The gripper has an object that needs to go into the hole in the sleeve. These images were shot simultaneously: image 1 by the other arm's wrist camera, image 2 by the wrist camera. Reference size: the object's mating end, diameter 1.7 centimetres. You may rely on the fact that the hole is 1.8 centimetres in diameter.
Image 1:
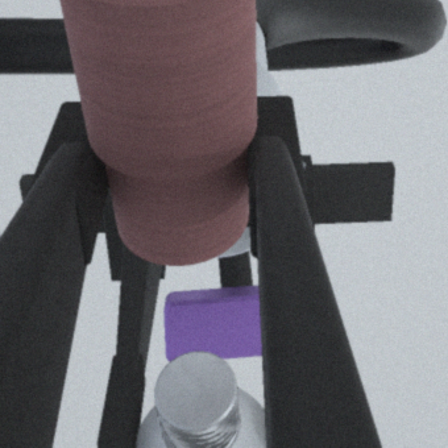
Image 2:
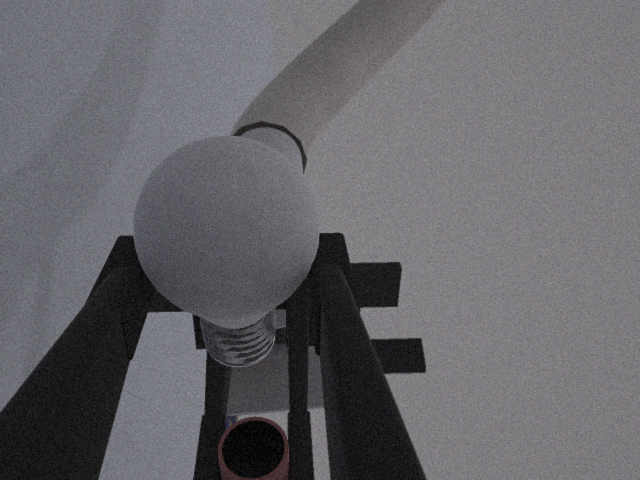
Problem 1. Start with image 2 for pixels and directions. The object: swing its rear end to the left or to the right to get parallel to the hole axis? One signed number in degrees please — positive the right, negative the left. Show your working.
Leading end at (240, 337)
50 mm back along its center line: (223, 178)
If it were straight, that would be at (224, 160)
The difference has a component of 2.8 px to the left
At about 5.81 px/mm, that's 2.8 / 5.81 = 0.5 mm
Its rear end leans asin(0.5 / 50) = 1° that way, so its leading end points to the right
Final answer: 1

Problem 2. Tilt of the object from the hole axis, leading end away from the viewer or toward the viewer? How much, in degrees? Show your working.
Leading end at (240, 337)
50 mm back along its center line: (223, 178)
If it were straight, that would be at (224, 160)
The difference has a component of 16.7 px toward the viewer
At about 3.37 px/mm, that's 16.7 / 3.37 = 5.0 mm
Its rear end leans asin(5.0 / 50) = 6° that way, so its leading end points away from the viewer
Final answer: 6° away

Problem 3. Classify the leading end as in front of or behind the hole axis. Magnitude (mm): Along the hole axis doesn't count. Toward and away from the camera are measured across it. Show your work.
Image 2: leading end at (240, 337), hole at (253, 448)
Image 1: leading end at (195, 388), hole at (183, 214)
Let g be the gap along the axis, d the offset away from image 2's camera, and s the offset to the right in image 2
s ≈ -0.9 mm
In image 2 it looks 24.8 mm out along the axis: 0.47 g + 0.88 d = 24.8
In image 1 it looks 34.3 mm out along the axis: 0.67 g + 0.72 d + 0.16 s = 34.3
Solving: g = 49.6 mm, d = 1.7 mm
Final answer: 1.7 mm behind
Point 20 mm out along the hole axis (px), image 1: (191, 291)
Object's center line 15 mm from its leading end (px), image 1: (200, 419)
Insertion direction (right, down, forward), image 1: [0.03, -0.74, -0.67]
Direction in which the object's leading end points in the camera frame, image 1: [0.04, -0.67, -0.74]
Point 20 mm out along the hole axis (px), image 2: (250, 410)
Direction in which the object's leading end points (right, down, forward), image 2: [-0.04, 0.67, 0.75]
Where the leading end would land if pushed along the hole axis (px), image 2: (249, 443)
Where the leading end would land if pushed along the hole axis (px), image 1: (176, 221)

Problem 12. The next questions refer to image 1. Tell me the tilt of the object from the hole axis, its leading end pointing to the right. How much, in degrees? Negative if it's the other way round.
-1

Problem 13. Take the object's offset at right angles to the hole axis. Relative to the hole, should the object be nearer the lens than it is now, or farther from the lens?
Farther
